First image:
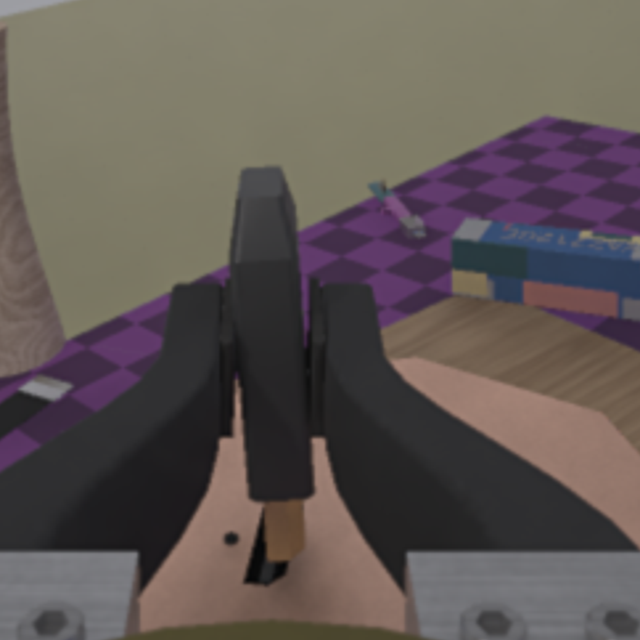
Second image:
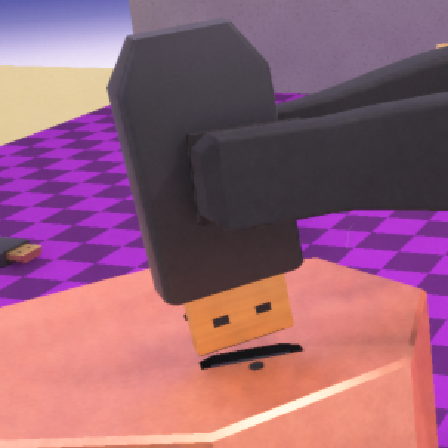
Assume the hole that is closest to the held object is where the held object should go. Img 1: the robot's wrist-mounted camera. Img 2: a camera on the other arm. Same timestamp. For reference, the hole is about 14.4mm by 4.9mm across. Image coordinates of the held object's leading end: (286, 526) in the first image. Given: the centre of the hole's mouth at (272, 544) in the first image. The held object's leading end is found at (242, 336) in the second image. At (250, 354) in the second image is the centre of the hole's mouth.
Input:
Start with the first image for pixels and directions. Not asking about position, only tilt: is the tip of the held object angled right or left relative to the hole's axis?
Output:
right
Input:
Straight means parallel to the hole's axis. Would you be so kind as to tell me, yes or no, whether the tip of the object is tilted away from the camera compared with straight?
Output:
No
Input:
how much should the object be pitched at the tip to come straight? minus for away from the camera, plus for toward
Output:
-5°
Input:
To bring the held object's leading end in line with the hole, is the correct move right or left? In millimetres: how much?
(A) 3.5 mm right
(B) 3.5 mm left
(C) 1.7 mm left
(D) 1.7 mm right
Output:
C
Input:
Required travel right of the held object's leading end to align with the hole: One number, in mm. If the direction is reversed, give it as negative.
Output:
-1.7
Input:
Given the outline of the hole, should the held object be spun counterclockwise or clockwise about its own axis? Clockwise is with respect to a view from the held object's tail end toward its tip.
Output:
clockwise
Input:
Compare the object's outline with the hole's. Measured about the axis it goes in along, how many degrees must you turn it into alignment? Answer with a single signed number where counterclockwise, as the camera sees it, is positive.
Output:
-9 degrees
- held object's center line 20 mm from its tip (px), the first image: (275, 373)
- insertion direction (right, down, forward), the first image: [0.00, 0.97, 0.26]
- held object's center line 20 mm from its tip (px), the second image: (215, 204)
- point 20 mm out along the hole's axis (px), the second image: (233, 217)
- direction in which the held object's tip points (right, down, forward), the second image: [0.11, 0.92, 0.37]
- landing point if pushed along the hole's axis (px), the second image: (244, 351)
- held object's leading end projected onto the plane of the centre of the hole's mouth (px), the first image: (286, 542)
